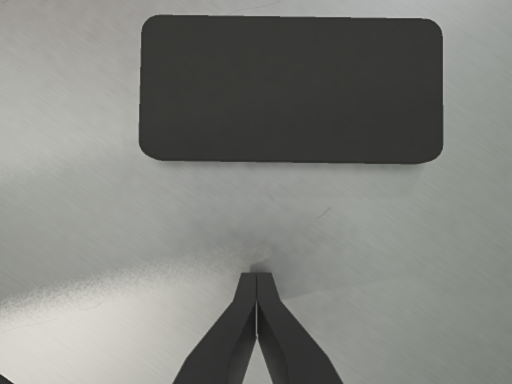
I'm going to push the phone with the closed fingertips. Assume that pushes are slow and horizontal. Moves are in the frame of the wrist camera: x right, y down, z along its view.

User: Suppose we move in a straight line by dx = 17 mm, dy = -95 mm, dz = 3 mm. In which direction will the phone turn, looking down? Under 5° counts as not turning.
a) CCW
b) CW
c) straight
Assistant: c
